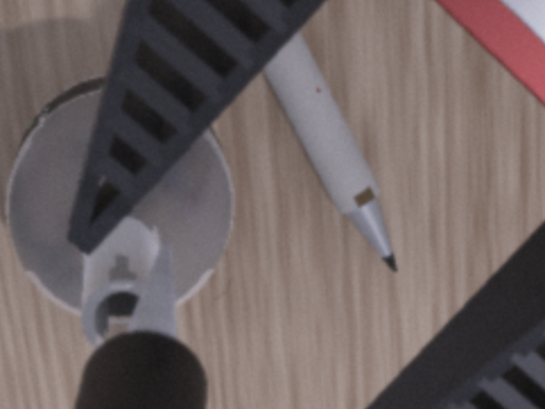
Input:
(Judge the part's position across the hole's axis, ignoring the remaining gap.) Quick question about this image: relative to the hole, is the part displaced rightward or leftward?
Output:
It's displaced rightward.

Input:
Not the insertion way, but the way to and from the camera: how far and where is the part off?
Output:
18.1 mm too close to the camera

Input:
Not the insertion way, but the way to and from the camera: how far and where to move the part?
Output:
18.1 mm farther from the camera

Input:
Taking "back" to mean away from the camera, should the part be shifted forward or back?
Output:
back

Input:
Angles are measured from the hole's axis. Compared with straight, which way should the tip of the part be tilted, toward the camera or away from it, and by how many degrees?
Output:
Away from the camera, 6.6°

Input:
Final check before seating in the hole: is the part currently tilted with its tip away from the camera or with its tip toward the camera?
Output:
It is tilted with its tip 6.6° toward the camera.

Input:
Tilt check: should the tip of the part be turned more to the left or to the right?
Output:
left
